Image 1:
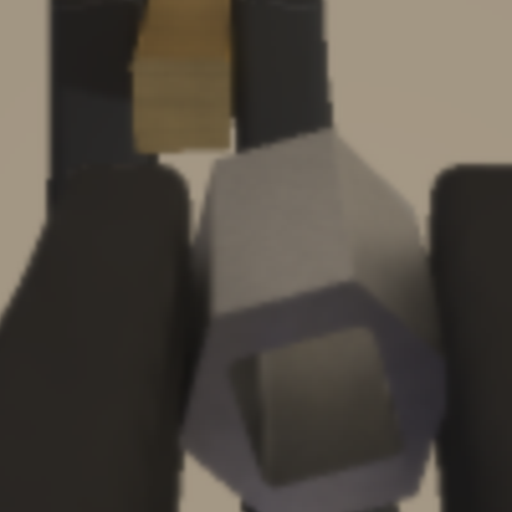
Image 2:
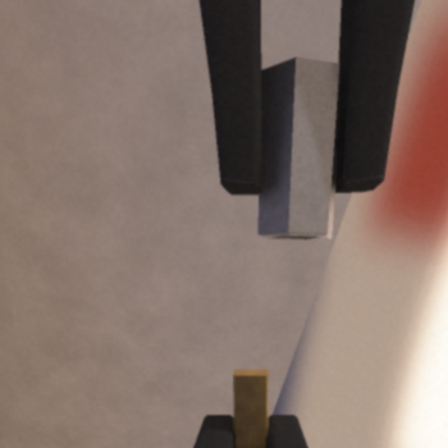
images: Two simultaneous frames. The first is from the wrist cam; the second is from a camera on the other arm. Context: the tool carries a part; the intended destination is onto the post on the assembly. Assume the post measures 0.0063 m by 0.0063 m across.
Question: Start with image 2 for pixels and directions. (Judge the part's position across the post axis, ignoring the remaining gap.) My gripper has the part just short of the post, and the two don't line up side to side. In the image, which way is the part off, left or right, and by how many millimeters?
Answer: Right, 7.4 mm
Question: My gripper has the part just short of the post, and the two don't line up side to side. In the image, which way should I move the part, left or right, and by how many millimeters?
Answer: Left, 7.4 mm
